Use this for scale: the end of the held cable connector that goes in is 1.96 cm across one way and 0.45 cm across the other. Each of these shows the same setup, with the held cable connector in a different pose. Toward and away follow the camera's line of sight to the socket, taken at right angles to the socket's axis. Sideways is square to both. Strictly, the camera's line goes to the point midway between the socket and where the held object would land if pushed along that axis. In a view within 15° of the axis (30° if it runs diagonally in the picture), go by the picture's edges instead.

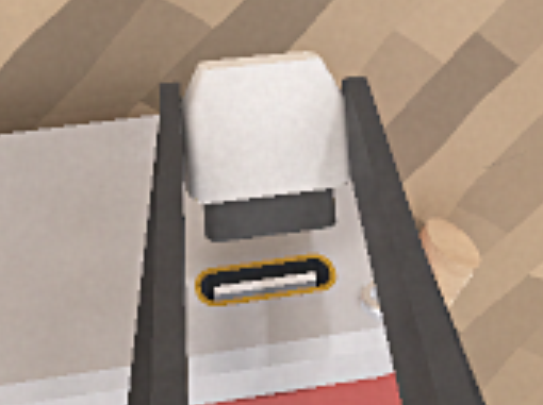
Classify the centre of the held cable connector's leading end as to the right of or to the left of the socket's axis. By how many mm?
right, 0.9 mm

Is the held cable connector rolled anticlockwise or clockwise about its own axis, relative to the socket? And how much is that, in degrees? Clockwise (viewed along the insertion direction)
anticlockwise, 3°

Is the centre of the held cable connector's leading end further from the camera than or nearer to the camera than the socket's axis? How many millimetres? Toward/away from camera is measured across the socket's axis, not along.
nearer, 2.0 mm

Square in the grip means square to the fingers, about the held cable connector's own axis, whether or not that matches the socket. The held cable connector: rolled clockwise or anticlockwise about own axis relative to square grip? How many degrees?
anticlockwise, 11°

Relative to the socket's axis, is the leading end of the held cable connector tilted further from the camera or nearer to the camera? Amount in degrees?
nearer, 27°
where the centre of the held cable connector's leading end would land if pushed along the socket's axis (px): (271, 291)

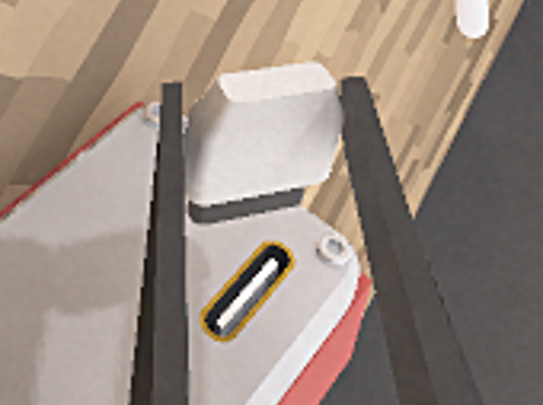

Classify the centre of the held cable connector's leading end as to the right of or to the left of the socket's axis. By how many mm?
left, 3.1 mm

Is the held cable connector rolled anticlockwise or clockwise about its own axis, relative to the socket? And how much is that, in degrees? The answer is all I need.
clockwise, 28°

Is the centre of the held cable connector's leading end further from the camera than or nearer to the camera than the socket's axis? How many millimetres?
nearer, 2.1 mm

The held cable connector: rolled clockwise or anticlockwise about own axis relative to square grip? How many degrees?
anticlockwise, 22°

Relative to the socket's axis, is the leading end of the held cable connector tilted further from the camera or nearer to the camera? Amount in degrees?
nearer, 6°
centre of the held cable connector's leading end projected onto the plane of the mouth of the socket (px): (228, 294)

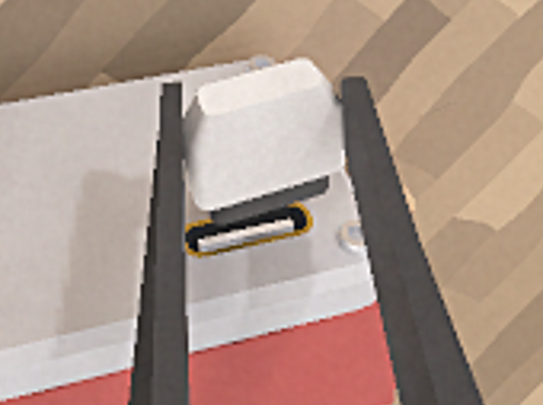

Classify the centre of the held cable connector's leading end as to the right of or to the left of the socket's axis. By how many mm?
right, 3.3 mm

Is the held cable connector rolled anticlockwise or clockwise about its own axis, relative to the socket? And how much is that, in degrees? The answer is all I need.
clockwise, 1°

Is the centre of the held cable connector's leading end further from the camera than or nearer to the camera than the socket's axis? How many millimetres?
further, 1.3 mm

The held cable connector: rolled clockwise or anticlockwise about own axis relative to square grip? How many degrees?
anticlockwise, 14°

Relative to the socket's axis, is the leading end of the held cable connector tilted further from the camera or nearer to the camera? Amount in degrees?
further, 7°
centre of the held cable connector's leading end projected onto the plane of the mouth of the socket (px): (267, 224)

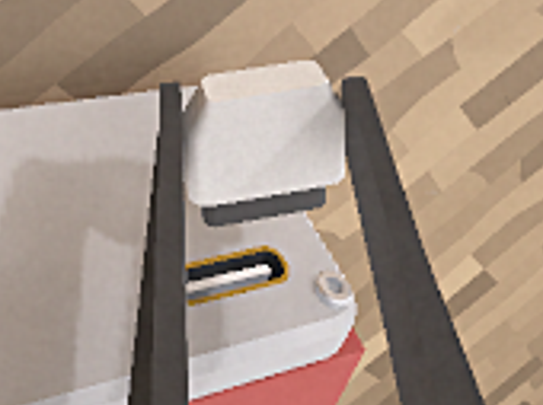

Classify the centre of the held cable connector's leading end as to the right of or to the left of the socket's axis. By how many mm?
right, 0.7 mm

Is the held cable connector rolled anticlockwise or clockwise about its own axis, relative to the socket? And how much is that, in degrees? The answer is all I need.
clockwise, 15°

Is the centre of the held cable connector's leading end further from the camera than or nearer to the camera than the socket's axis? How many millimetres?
further, 2.6 mm

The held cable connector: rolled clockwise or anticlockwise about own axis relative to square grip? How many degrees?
anticlockwise, 11°
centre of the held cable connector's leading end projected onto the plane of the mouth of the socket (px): (238, 264)

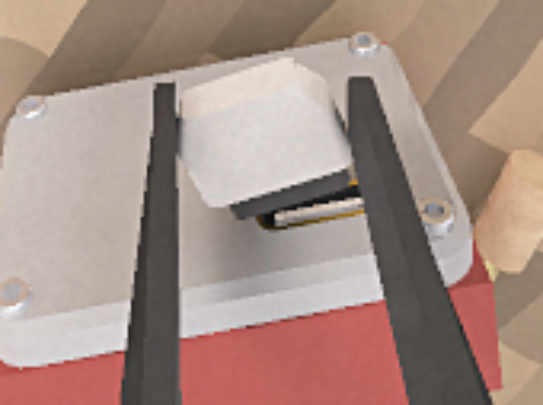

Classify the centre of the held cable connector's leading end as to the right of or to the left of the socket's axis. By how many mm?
left, 4.7 mm

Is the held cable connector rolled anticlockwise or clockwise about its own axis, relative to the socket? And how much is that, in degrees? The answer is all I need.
clockwise, 4°

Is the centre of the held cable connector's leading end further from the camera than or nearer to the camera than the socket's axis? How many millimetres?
nearer, 0.5 mm

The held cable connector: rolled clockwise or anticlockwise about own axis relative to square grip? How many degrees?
anticlockwise, 2°

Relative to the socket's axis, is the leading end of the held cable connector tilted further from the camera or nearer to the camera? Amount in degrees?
further, 6°
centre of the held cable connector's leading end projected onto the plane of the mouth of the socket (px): (294, 210)

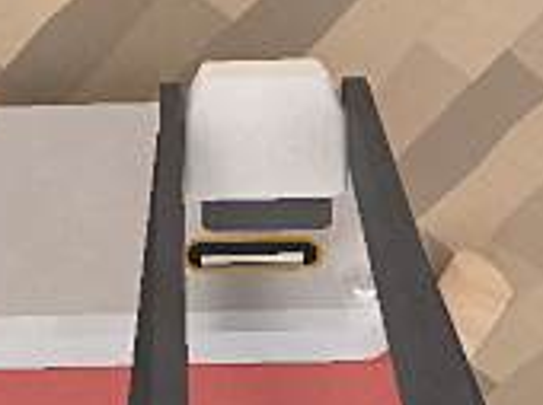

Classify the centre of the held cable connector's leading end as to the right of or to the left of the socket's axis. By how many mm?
right, 2.2 mm

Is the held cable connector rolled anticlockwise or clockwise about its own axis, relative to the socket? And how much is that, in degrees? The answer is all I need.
0°

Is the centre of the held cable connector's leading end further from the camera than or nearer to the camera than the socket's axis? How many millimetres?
nearer, 1.1 mm

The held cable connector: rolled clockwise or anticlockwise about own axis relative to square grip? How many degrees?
0°

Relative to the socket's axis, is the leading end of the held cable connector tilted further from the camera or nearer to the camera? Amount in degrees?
nearer, 9°
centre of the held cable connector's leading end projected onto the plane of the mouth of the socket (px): (267, 260)

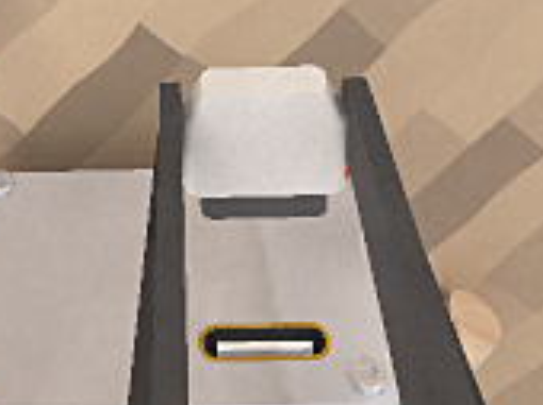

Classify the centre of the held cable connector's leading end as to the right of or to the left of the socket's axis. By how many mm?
0.0 mm

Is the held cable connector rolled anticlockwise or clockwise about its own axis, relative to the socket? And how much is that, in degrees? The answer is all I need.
0°

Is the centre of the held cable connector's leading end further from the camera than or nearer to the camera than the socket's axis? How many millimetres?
0.0 mm

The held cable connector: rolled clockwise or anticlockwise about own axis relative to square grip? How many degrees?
0°

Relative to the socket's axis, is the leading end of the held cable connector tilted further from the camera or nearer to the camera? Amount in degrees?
0°
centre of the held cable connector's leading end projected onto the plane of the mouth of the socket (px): (264, 341)

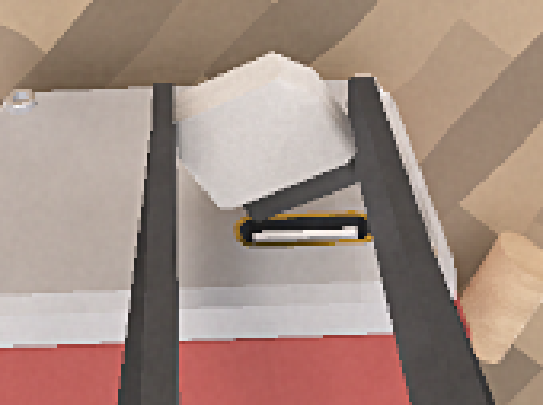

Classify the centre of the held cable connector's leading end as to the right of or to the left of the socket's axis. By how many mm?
right, 0.3 mm

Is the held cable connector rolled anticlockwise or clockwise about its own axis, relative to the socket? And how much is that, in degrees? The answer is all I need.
clockwise, 6°

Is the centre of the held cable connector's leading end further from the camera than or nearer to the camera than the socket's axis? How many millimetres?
further, 2.3 mm

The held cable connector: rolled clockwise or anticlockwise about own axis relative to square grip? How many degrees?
clockwise, 4°

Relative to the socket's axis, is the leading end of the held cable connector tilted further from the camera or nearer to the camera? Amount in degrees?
further, 11°
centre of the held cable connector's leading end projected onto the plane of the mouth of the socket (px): (306, 218)
